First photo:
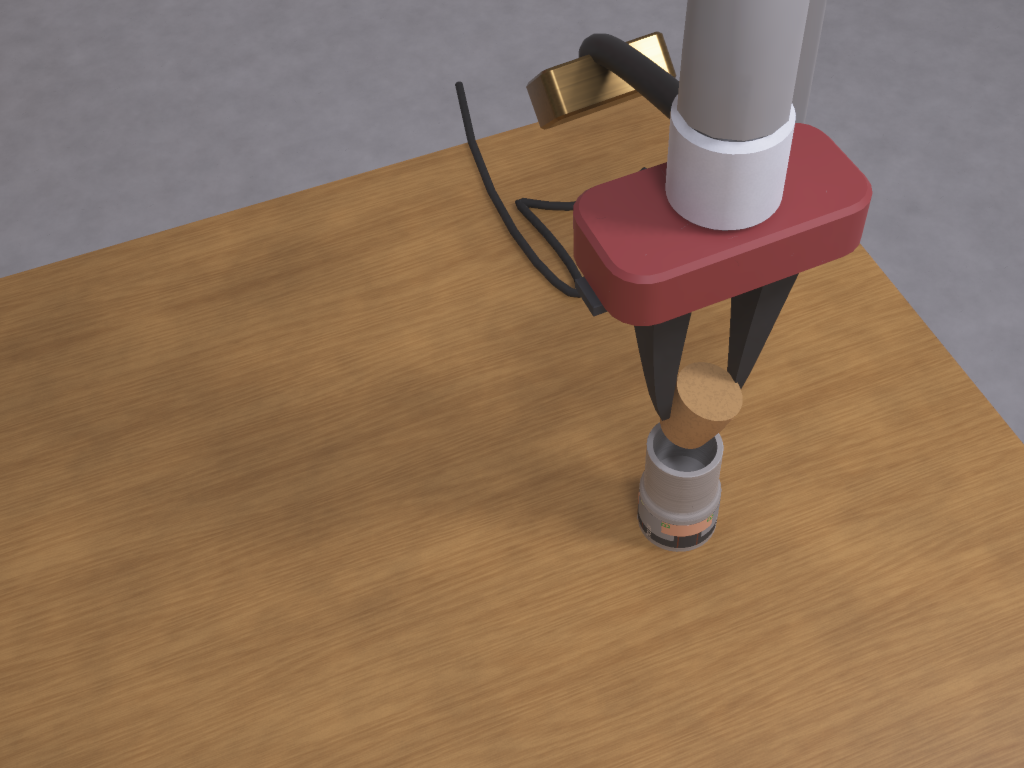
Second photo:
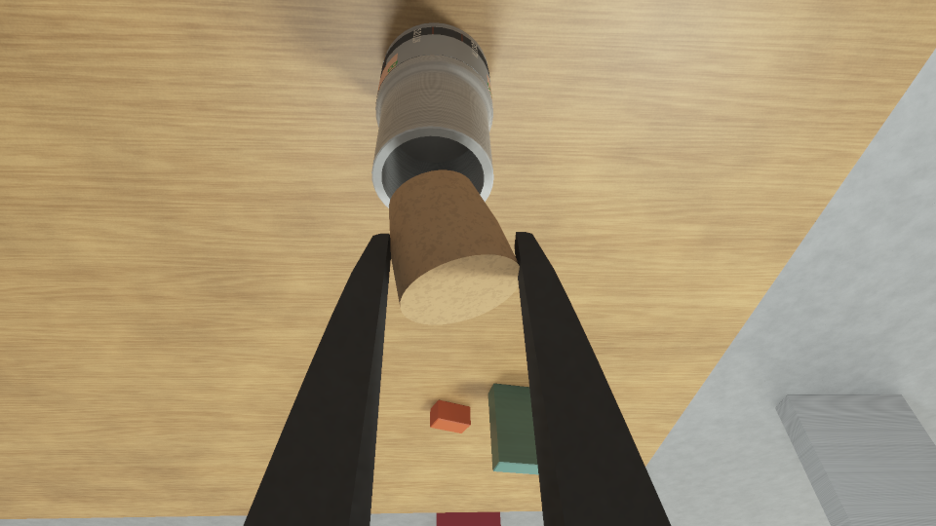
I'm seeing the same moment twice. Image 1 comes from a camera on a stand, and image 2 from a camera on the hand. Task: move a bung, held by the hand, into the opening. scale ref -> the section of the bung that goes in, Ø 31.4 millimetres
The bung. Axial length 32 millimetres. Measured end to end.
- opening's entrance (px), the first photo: (685, 445)
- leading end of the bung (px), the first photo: (684, 426)
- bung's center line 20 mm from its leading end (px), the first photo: (700, 404)
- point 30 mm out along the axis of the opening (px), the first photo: (689, 409)
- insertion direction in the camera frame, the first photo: [0.05, 0.62, 0.78]
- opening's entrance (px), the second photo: (433, 180)
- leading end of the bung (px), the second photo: (432, 201)
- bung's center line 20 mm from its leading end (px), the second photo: (450, 256)
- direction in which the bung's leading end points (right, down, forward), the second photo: [-0.28, -0.81, 0.52]
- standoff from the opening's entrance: 13.3 mm
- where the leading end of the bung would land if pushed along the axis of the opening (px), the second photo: (432, 174)
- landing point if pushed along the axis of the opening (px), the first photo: (682, 441)
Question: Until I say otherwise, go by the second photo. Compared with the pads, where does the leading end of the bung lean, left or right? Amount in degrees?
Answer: 14.8 degrees left
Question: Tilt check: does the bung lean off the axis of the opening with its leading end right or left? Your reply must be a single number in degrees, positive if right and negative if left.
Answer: -15.4
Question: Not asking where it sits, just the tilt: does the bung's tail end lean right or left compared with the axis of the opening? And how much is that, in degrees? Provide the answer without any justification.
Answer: 15.4 degrees right
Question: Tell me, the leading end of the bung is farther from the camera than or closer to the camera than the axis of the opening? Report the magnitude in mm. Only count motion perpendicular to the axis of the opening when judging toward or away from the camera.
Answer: 2.3 mm closer
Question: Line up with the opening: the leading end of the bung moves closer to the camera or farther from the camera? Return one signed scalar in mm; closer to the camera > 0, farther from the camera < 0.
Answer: -2.3
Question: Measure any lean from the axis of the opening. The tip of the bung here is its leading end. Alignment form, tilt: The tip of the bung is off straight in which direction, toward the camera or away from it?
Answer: The tip is off straight by 9.8° toward the camera.
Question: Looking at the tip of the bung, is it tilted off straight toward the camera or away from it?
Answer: Toward
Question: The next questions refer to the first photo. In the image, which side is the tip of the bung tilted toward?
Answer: Left
